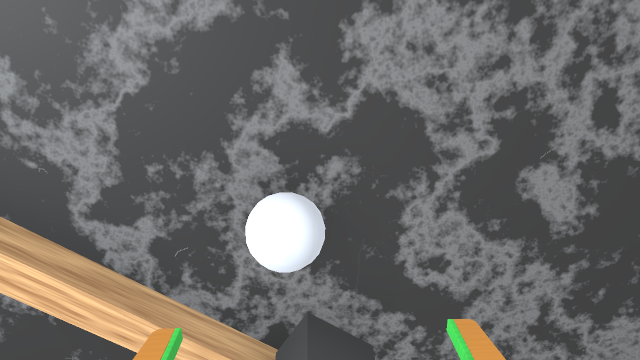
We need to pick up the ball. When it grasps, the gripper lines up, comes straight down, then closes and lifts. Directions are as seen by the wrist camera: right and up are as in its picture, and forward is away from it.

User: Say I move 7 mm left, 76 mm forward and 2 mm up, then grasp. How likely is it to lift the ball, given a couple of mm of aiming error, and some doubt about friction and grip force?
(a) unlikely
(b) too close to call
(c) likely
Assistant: a

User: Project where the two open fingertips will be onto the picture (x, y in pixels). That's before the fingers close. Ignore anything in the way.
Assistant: [224, 265] and [380, 260]

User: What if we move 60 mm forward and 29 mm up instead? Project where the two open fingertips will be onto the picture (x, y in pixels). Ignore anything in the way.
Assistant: [231, 212] and [401, 207]

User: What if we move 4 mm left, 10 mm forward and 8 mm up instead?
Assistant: [181, 295] and [424, 287]

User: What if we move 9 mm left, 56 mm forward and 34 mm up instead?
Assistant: [209, 202] and [383, 197]
